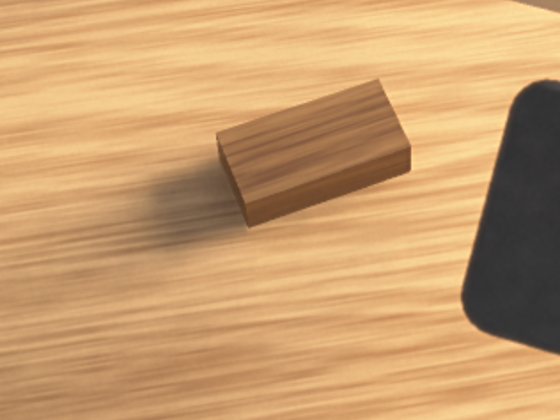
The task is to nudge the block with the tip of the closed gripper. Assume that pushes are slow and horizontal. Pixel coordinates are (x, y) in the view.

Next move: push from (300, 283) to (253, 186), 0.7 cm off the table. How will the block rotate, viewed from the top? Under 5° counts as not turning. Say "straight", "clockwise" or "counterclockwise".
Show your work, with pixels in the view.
In the view, it goes mostly up.
The center of mass is at (314, 152).
The push's line passes left of the center of mass.
Pushing up, left of the center of mass, turns it clockwise.
Answer: clockwise
